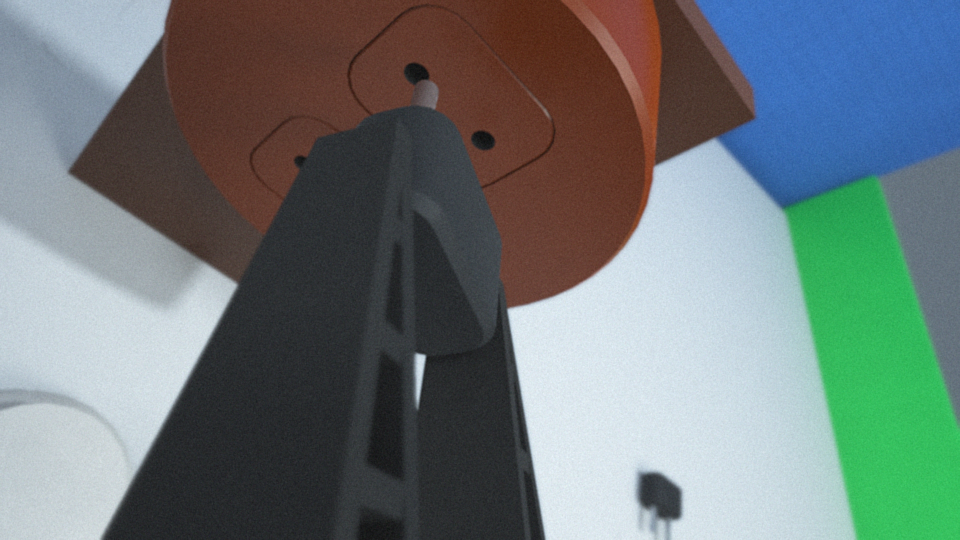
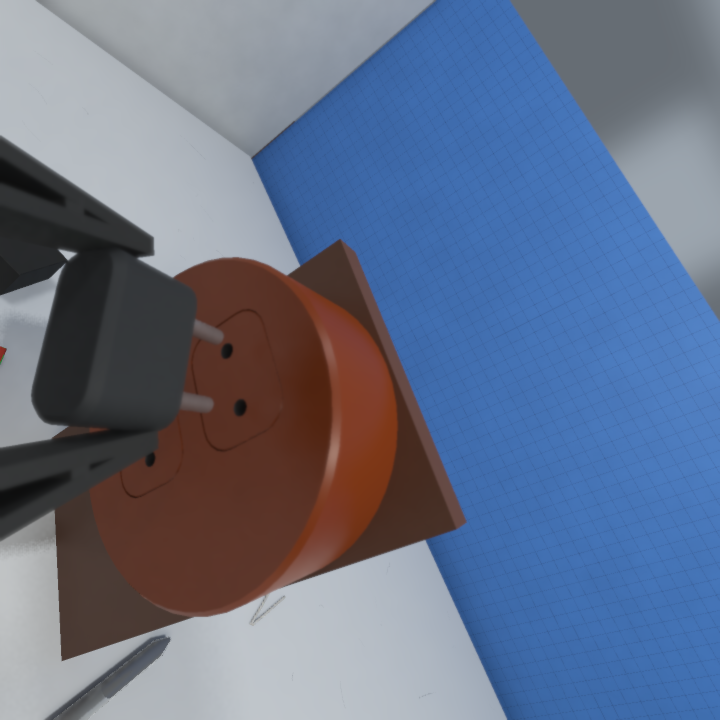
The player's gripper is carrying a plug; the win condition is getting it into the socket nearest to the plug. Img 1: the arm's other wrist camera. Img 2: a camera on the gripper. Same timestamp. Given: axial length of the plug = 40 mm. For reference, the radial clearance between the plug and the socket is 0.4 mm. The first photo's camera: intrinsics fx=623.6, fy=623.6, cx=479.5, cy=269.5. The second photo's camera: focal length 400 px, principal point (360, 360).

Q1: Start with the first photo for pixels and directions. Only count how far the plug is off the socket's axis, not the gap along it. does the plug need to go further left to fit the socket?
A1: yes

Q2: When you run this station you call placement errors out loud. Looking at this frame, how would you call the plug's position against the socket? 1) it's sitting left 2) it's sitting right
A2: 2

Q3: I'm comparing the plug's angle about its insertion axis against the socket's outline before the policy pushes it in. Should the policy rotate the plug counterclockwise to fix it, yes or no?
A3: Yes.

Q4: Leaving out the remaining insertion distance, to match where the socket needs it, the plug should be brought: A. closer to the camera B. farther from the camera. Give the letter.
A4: B

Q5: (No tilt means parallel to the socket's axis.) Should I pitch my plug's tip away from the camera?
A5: No.

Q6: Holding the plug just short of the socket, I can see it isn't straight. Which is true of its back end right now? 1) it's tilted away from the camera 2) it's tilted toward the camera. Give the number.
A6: 2

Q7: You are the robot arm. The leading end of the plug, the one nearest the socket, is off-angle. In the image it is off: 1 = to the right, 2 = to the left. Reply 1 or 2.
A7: 2

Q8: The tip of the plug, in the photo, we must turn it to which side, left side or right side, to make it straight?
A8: right

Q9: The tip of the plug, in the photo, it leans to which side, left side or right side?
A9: left
